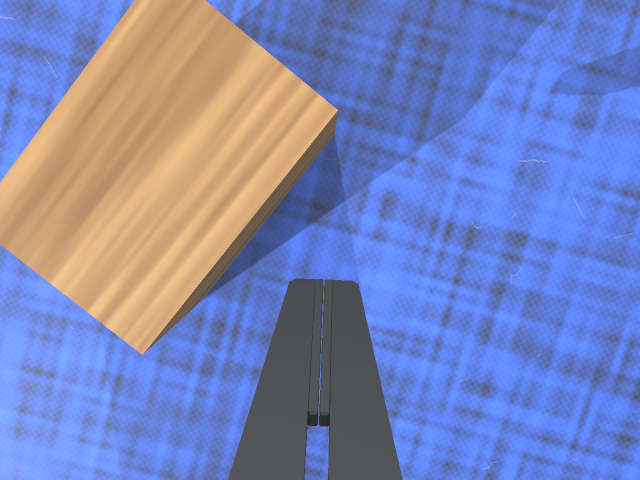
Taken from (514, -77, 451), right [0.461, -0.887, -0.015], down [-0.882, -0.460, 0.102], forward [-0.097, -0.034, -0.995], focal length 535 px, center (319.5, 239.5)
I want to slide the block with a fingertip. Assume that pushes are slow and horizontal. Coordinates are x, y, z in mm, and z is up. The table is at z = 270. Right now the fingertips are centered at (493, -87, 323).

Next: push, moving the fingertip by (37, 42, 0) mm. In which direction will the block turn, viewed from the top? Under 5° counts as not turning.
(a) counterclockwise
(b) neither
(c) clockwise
a

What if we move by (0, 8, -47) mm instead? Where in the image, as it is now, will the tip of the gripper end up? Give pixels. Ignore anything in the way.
(303, 247)

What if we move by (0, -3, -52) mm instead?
(333, 260)

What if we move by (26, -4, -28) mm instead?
(378, 193)

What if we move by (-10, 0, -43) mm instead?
(310, 287)

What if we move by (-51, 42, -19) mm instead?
(109, 360)

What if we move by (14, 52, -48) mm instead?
(203, 147)

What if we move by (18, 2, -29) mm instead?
(345, 210)
